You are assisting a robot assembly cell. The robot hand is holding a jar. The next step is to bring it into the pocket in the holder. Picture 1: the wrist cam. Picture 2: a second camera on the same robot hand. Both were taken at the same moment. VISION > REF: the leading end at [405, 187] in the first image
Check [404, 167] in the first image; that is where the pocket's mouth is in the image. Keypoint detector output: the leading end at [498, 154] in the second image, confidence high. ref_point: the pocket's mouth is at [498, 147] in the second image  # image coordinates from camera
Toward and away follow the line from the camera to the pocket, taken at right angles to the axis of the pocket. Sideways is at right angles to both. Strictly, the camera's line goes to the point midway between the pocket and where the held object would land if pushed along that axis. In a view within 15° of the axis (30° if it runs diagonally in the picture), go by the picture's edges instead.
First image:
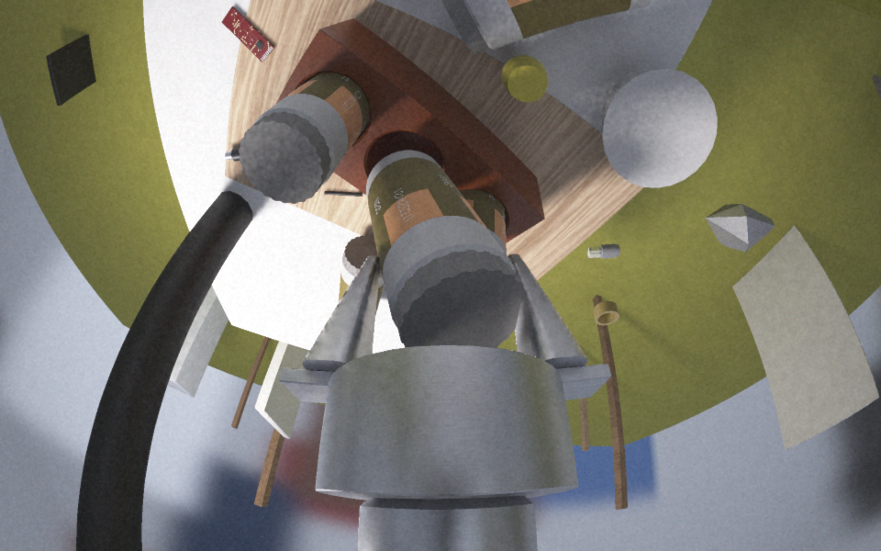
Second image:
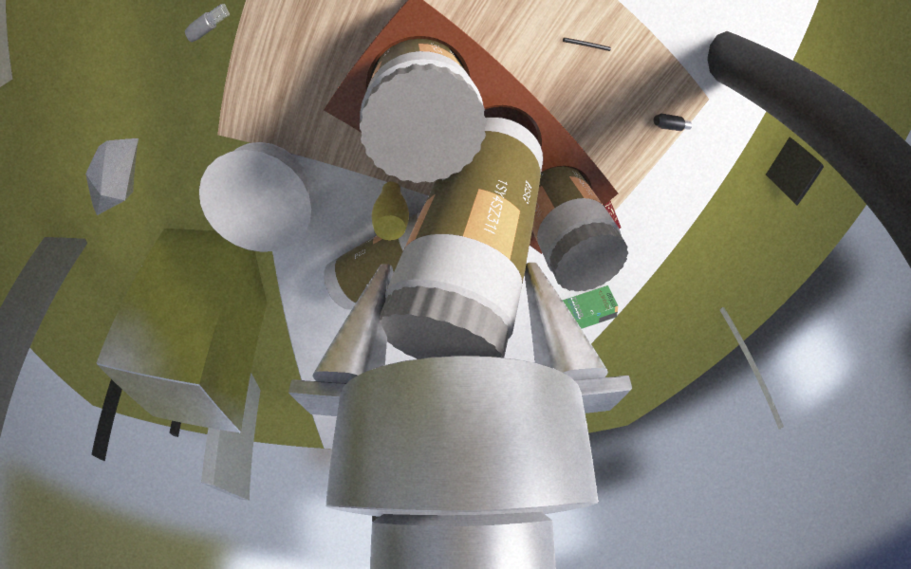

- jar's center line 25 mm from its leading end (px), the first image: [412, 202]
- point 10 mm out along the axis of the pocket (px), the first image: [401, 174]
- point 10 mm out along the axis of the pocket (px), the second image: [501, 153]
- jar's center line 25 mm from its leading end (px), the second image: [491, 177]
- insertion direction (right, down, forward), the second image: [-0.13, -0.75, 0.65]
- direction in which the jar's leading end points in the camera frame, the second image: [0.25, -0.82, 0.51]
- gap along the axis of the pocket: 2.0 cm
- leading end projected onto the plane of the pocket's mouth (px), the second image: [492, 141]
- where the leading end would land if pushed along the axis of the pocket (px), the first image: [410, 173]
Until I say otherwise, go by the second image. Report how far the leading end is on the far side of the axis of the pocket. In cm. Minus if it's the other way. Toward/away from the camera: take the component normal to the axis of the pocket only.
-0.6
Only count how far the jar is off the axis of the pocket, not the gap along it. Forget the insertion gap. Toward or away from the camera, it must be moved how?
Away from the camera
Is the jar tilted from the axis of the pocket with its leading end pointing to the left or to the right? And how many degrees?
right, 24 deg
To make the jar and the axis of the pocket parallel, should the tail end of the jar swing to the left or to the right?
right
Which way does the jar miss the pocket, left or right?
left
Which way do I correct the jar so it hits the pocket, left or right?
right
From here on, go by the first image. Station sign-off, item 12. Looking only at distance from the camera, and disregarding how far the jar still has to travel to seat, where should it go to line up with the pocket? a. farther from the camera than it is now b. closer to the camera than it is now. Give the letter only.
b
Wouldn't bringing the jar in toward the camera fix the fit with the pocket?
Yes
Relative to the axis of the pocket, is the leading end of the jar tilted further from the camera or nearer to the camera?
further
